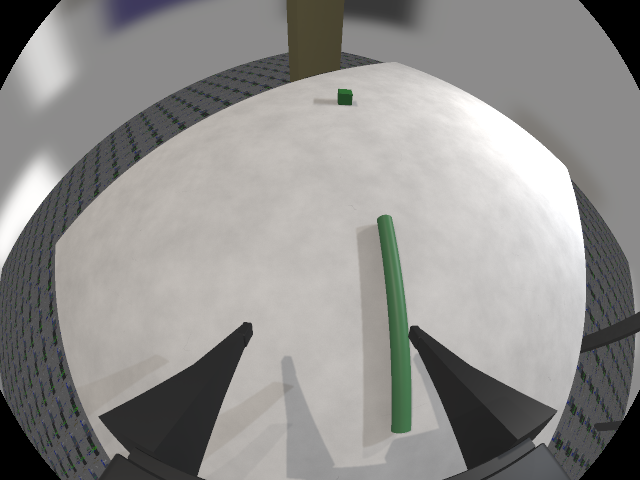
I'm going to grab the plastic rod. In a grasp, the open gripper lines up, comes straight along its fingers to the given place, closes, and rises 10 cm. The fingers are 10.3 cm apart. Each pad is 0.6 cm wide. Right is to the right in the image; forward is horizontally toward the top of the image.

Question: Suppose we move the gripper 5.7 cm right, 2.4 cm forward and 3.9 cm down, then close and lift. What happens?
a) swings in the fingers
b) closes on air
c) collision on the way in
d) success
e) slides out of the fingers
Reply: d

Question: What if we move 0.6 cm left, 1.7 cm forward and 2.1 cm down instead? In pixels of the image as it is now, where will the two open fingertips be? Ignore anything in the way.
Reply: [254, 310] and [388, 314]
